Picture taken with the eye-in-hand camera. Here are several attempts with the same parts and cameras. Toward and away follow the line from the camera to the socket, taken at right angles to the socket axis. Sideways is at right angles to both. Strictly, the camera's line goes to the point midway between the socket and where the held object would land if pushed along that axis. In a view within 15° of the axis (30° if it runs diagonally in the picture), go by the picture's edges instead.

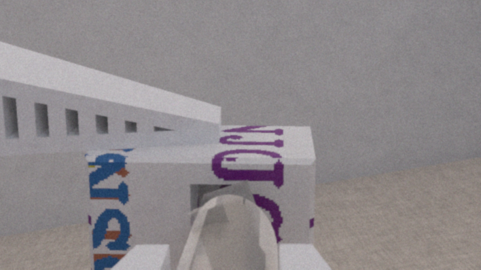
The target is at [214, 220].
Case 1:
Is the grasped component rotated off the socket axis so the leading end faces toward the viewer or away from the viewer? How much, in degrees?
6° away
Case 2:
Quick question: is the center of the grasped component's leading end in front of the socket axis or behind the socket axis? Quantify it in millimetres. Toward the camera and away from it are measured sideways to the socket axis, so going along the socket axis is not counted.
3 mm in front
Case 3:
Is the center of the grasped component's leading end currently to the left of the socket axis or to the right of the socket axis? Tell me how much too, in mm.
4 mm right
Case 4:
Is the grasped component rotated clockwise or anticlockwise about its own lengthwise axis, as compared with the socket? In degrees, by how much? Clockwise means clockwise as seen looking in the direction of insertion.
19° anticlockwise

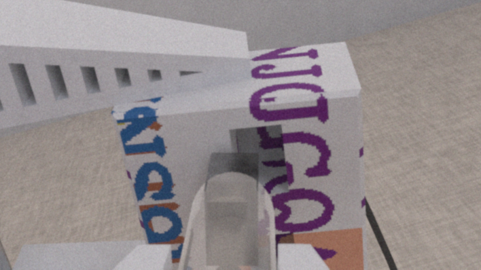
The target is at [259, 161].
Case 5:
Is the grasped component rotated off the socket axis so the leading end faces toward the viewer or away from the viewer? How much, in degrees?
8° away
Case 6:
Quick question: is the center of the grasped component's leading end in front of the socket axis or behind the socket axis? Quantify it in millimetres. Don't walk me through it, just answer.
4 mm behind
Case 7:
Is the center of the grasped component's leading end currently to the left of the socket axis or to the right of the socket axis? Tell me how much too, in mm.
4 mm left
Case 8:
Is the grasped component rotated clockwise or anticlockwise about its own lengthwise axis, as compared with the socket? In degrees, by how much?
7° clockwise
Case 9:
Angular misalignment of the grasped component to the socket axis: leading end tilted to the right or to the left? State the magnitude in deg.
0°

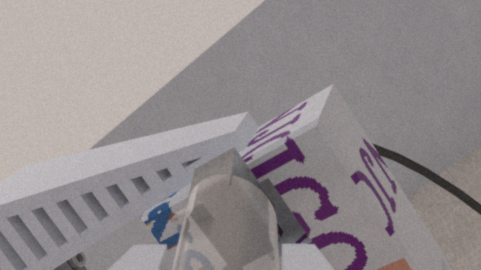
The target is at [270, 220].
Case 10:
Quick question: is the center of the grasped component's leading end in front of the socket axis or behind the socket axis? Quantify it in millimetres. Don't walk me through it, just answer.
5 mm in front
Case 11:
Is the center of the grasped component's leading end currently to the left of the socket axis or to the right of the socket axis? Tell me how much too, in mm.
9 mm left
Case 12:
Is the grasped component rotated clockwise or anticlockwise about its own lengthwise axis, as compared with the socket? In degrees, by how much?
4° clockwise
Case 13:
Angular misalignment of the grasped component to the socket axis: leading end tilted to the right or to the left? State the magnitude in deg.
14° left

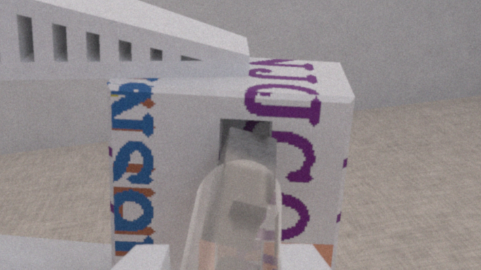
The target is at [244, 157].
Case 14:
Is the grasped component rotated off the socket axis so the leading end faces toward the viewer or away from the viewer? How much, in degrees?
9° toward
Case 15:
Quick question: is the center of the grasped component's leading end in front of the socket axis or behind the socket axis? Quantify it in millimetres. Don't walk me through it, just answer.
0 mm
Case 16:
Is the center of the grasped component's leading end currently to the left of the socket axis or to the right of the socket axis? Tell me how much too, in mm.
0 mm
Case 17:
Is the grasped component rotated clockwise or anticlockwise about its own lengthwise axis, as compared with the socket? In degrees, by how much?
13° clockwise
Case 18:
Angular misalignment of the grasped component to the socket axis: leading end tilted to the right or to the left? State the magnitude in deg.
2° right

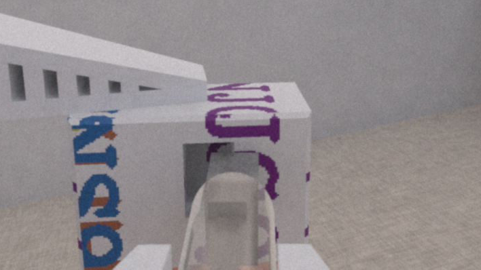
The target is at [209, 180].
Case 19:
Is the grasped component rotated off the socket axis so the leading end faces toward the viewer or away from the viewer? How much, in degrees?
4° toward
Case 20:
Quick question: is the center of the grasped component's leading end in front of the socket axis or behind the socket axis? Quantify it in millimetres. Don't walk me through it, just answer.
0 mm
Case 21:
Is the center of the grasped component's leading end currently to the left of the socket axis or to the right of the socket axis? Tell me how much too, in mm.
5 mm right
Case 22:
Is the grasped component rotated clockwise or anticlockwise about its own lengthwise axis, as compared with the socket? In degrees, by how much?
0°
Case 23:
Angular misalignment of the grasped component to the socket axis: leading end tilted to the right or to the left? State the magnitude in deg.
6° right

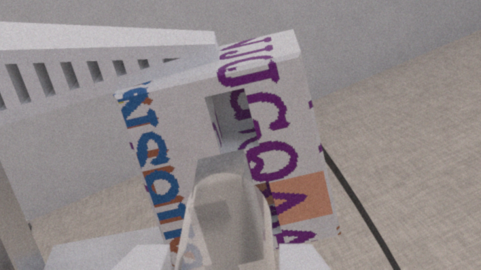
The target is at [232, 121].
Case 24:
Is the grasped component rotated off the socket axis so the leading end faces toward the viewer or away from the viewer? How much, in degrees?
0°
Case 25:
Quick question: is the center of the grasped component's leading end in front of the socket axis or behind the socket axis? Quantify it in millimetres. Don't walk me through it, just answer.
0 mm
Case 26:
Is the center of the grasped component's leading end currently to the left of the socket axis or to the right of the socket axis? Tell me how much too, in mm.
0 mm
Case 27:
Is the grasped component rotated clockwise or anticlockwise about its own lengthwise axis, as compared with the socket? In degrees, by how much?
0°
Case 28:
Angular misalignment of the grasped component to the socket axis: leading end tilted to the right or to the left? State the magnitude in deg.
0°

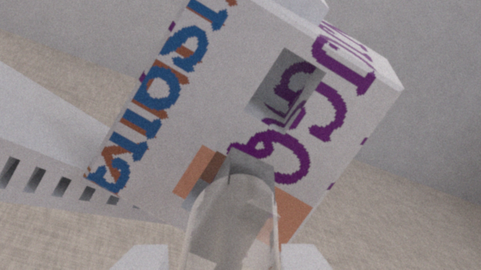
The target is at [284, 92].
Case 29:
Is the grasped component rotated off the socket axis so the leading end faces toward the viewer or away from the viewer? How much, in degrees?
1° toward
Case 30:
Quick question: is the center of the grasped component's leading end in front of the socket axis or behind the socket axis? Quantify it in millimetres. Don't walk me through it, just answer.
16 mm behind
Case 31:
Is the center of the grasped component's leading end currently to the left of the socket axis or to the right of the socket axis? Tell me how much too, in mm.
7 mm left
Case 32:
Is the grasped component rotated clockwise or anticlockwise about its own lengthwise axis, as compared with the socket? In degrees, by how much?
4° anticlockwise
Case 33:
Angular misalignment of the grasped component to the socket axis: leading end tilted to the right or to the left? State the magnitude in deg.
3° left

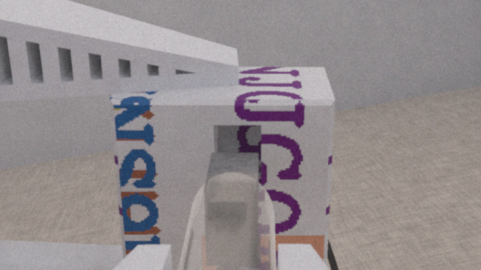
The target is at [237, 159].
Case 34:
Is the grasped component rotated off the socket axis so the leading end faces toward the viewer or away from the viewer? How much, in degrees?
0°
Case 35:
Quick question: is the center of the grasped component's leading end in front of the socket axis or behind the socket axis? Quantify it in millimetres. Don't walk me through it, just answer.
0 mm
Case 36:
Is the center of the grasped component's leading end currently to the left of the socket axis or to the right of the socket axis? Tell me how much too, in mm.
0 mm
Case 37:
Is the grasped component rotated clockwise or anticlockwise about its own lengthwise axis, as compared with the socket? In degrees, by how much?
0°
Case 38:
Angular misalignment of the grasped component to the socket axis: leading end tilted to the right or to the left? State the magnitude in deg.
0°
